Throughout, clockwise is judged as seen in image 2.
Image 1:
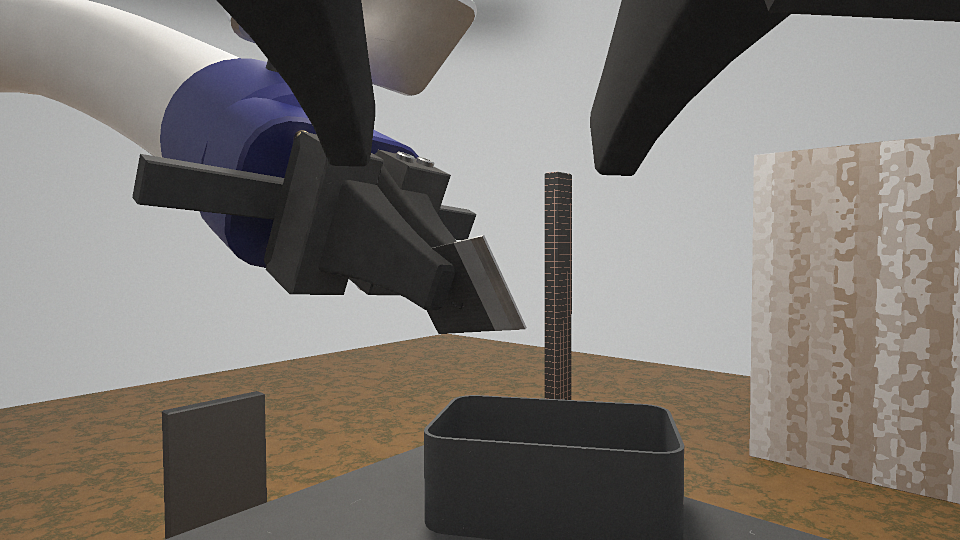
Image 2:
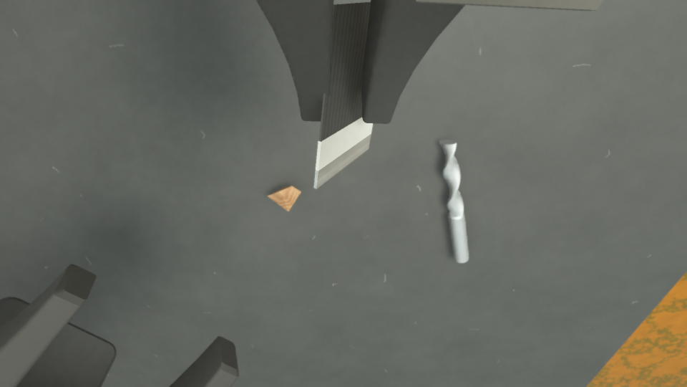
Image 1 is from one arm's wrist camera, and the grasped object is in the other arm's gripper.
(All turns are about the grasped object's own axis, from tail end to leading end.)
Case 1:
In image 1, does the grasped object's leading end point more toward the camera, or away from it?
Toward
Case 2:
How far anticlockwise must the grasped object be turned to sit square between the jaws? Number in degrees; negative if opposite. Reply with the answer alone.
29
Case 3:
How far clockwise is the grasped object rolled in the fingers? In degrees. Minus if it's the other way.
29
